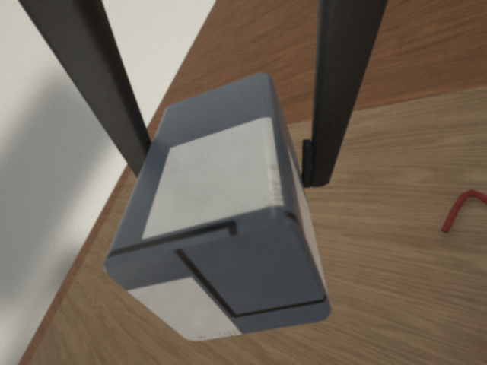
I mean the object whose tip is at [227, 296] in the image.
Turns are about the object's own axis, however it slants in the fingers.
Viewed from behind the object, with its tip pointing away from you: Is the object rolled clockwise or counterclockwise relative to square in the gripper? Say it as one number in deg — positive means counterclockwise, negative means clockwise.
-14.5
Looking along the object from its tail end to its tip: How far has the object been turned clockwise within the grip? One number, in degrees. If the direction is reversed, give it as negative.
14.5
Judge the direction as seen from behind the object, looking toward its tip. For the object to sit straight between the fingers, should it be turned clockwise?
No
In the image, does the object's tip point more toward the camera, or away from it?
Toward
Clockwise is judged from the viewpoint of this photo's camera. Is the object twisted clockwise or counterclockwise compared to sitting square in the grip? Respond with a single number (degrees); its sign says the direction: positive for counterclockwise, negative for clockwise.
14.5
